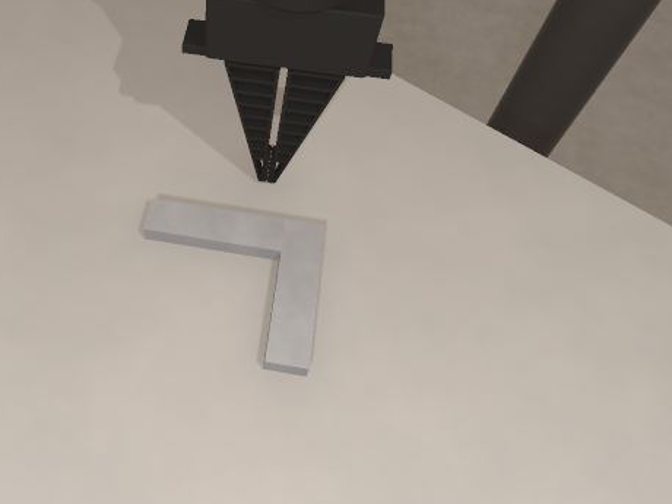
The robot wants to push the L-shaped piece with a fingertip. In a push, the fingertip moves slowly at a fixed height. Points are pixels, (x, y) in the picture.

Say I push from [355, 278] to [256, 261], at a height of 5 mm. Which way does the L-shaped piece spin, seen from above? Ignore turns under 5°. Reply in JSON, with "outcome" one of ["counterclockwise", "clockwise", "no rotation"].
{"outcome": "no rotation"}
